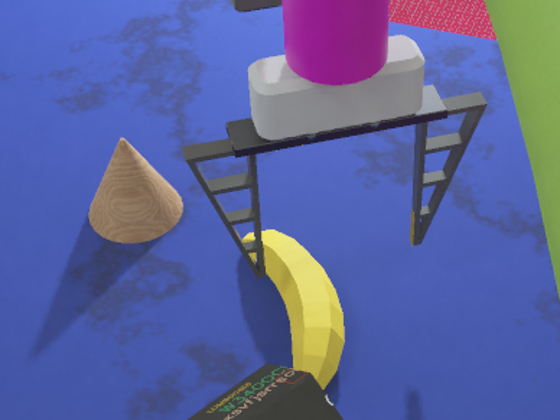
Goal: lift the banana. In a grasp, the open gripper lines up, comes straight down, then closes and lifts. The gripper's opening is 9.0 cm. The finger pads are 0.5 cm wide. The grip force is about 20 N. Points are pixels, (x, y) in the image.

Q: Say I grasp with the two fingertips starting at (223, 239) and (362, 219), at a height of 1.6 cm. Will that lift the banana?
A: No
